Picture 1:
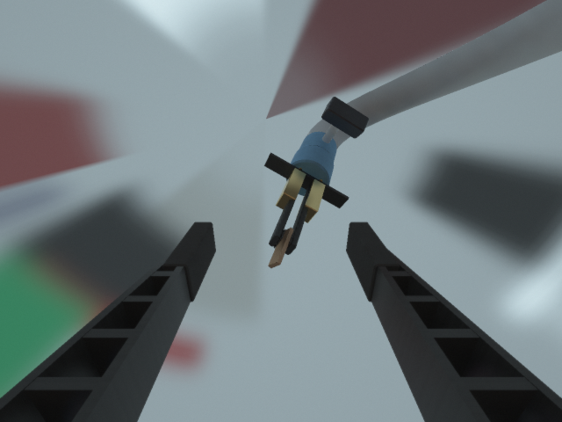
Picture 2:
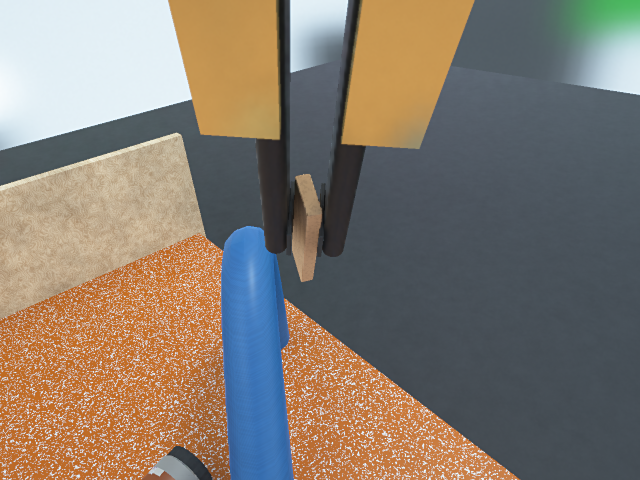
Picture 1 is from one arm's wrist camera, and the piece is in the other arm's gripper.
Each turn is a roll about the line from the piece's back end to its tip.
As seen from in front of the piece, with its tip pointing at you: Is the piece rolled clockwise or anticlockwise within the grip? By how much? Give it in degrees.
Clockwise, 18.1 deg
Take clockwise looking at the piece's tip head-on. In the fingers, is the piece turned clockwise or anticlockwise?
Clockwise
